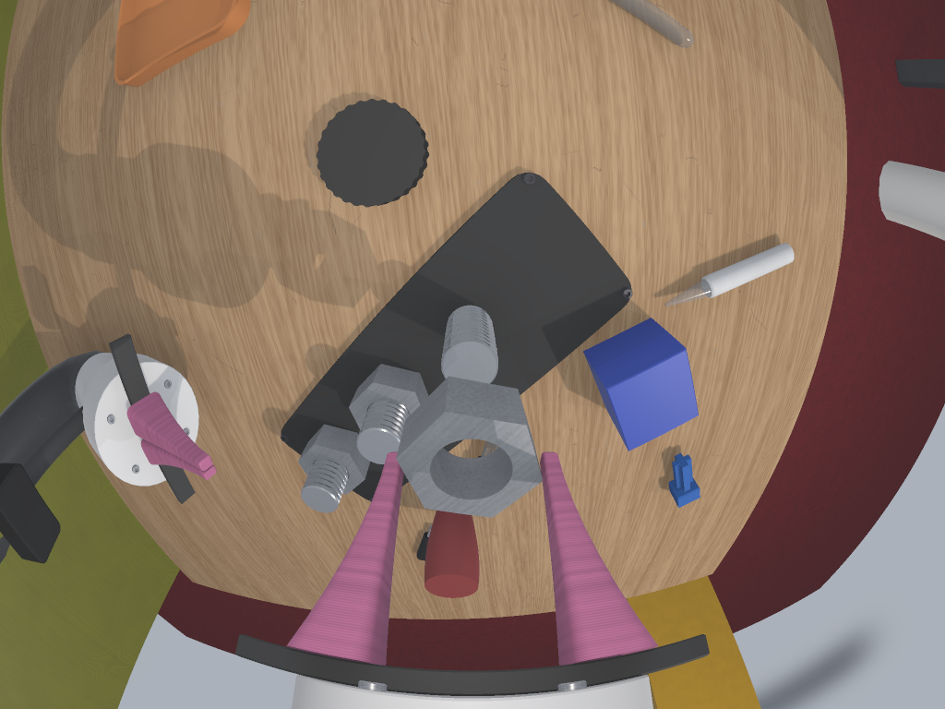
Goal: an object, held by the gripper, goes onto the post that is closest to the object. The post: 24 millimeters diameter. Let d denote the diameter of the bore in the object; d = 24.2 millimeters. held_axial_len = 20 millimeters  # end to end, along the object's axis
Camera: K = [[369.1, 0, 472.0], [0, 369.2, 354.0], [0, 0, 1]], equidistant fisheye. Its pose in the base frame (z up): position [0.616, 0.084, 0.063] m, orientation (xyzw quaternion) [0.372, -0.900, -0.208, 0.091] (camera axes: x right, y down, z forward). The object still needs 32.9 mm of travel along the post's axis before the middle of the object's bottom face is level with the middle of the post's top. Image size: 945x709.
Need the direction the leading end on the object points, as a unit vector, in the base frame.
[-0.02, 0.03, -1.00]
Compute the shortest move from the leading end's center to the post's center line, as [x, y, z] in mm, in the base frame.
[4.6, -4.4, 0.0]
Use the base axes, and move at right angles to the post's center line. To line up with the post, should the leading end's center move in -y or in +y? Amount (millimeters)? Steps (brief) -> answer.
Move right ≈ -0.1 mm, along [-0.70, -0.71, 0.00]
Move away from the camera ≈ -6.4 mm, along [-0.71, 0.70, 0.00]
y: -0.1 × -0.71 + -6.4 × 0.7 = -4.4 mm
=> 4.4 mm -y
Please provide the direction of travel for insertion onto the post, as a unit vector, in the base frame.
[0.00, 0.00, -1.00]
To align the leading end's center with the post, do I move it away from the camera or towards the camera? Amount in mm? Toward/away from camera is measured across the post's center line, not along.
6.4 mm towards
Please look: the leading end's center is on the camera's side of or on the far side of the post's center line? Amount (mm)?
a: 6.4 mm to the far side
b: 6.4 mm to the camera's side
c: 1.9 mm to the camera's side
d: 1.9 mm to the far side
a
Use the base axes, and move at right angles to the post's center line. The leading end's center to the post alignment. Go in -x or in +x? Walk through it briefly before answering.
Move right ≈ -0.1 mm, along [-0.70, -0.71, 0.00]
Move away from the camera ≈ -6.4 mm, along [-0.71, 0.70, 0.00]
x: -0.1 × -0.7 + -6.4 × -0.71 = 4.6 mm
=> +x
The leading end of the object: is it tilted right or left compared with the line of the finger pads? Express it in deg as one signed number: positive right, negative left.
-1
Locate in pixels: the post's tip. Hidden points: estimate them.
[469, 368]
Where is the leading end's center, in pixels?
[470, 431]
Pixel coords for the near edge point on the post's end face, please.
[469, 343]
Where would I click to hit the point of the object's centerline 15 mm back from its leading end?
[471, 459]
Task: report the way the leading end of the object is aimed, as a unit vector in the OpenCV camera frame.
[-0.01, -0.41, 0.91]
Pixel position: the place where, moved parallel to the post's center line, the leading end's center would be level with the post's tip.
[470, 381]
